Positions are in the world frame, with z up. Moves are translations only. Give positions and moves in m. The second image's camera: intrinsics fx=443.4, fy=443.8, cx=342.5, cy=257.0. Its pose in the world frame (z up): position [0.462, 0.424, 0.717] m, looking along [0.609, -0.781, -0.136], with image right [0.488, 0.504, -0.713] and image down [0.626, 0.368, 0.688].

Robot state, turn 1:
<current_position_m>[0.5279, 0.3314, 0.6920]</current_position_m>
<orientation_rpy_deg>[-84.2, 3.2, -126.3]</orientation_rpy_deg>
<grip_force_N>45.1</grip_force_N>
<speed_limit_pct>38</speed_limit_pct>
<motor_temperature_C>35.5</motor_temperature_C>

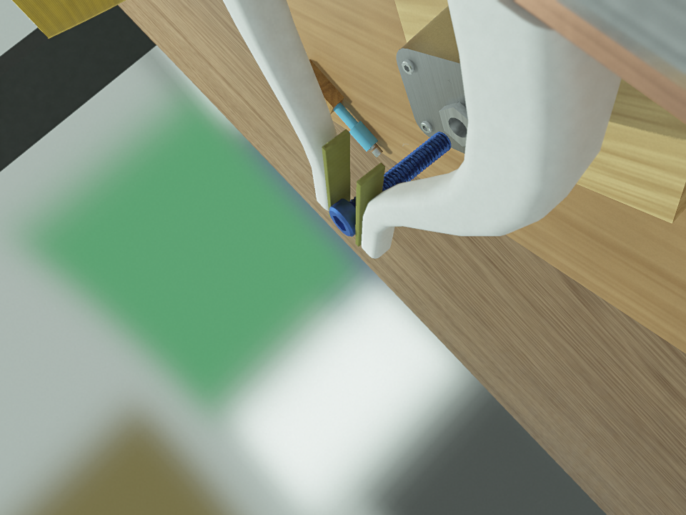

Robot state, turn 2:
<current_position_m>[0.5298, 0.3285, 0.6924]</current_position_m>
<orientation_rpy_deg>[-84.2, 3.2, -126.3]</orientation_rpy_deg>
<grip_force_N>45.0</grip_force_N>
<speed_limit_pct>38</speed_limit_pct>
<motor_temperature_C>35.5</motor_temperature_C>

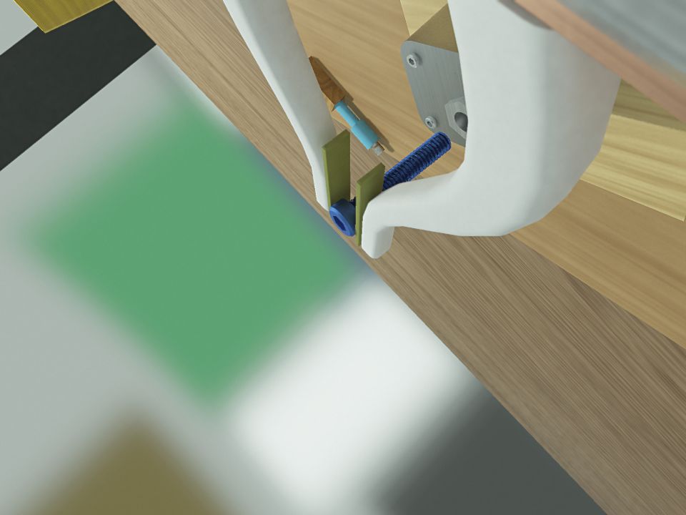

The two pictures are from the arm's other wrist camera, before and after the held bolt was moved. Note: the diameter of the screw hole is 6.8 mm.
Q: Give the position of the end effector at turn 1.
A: [0.5279, 0.3314, 0.6920]
